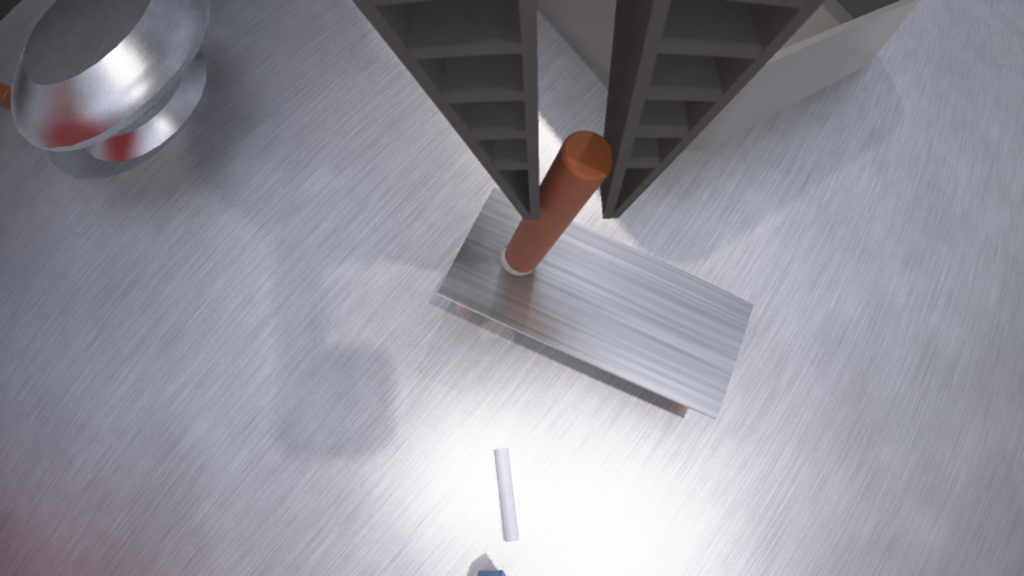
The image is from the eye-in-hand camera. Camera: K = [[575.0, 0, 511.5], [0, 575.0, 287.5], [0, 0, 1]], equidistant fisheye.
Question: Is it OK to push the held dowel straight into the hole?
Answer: Not yet. Swing the held dowel's upper end 7.6 deg to the left and 3.5 deg further from the camera, pivoting on its bottom. Move the held dowel 0.07 cm to the left and 0.06 cm further from the camera. Then slide it straight in.
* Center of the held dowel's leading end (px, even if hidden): (522, 255)
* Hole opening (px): (519, 257)
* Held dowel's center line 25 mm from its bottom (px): (542, 224)
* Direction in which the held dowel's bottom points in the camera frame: [-0.17, 0.24, 0.96]
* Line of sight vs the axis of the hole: 22.0 deg
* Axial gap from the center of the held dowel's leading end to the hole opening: 0.34 cm
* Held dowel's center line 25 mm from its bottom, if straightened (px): (529, 215)
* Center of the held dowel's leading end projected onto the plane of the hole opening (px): (521, 260)
